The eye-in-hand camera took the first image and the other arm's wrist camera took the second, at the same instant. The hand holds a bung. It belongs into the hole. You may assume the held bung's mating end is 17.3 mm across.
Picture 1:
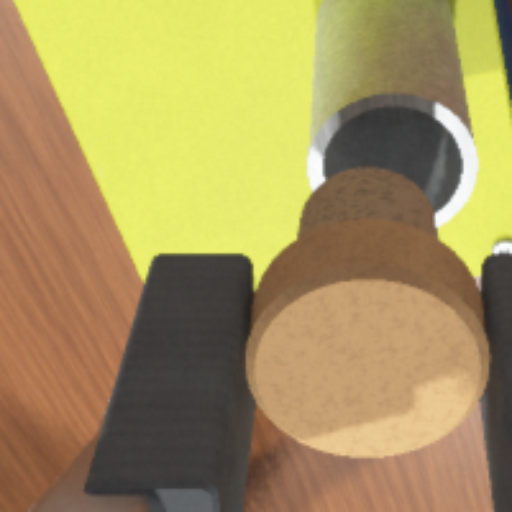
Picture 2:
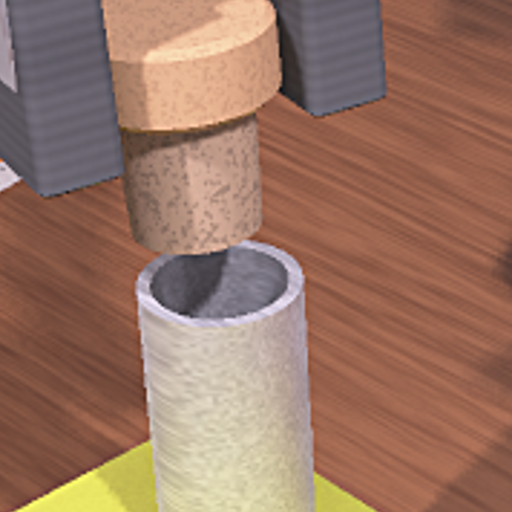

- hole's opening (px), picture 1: [393, 169]
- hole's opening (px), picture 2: [219, 281]
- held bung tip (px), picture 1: [368, 228]
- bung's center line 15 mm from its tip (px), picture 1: [368, 300]
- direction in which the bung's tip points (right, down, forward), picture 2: [0.05, 0.87, 0.49]
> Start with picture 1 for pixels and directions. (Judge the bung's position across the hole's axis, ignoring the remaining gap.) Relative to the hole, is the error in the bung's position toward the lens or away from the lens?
Away from the lens
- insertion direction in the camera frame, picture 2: [0.01, 0.85, 0.53]
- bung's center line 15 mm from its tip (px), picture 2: [183, 112]
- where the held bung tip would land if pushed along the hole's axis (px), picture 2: [202, 295]
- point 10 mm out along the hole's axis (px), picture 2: [214, 213]
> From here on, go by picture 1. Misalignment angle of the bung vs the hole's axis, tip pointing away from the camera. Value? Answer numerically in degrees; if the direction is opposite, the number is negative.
4
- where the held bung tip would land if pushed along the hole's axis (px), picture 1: [366, 181]
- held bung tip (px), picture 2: [196, 223]
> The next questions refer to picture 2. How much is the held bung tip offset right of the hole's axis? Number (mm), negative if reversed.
-2
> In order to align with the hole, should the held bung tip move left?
no
